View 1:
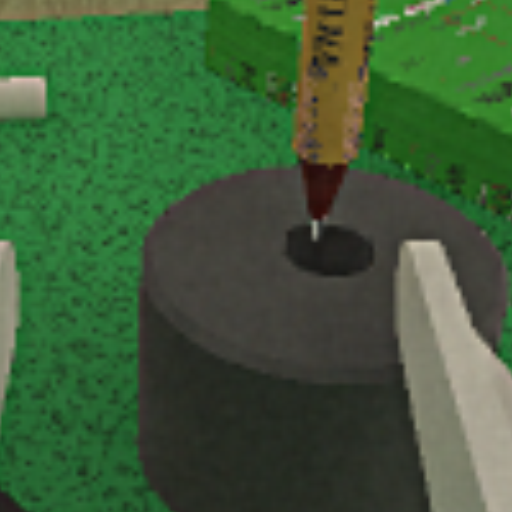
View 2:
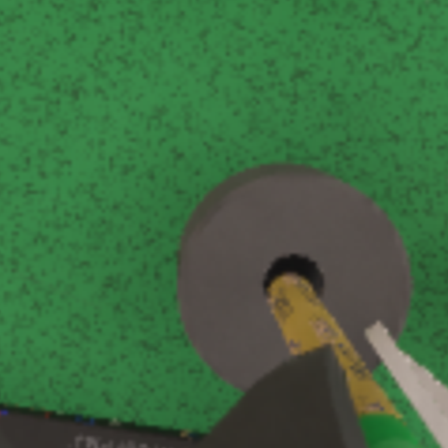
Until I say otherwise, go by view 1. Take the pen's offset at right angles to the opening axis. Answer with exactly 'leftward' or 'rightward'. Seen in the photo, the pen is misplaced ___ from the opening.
leftward
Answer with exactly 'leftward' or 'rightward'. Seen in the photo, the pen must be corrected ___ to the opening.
rightward
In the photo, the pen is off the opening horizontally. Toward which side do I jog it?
The right side
